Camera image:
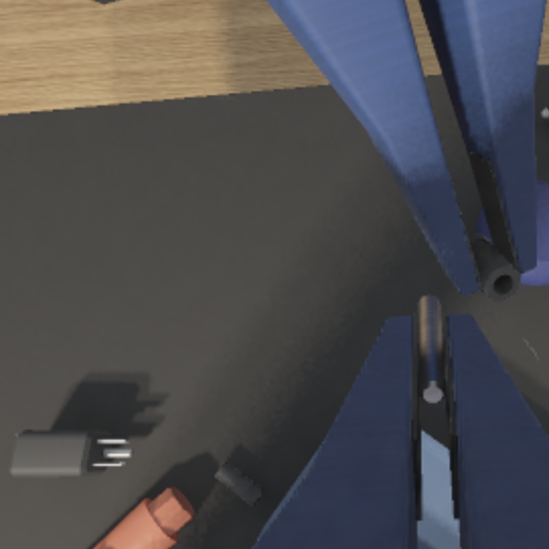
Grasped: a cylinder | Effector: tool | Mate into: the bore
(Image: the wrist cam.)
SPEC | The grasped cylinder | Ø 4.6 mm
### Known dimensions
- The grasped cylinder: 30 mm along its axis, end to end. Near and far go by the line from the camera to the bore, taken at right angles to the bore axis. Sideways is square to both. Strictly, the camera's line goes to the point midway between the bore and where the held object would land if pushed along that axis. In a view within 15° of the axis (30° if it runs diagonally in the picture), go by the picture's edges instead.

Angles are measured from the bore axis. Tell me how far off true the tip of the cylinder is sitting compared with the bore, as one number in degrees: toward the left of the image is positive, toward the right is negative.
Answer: -13°
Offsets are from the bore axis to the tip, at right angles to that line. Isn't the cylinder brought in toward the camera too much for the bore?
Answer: Yes
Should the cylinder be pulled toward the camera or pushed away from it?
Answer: pushed
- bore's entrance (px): [503, 284]
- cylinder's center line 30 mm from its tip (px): [432, 394]
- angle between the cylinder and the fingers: 0°
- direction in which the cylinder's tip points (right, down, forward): [-0.01, -0.41, 0.91]
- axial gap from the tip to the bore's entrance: 12 mm
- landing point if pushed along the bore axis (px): [414, 277]
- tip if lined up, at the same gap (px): [524, 309]
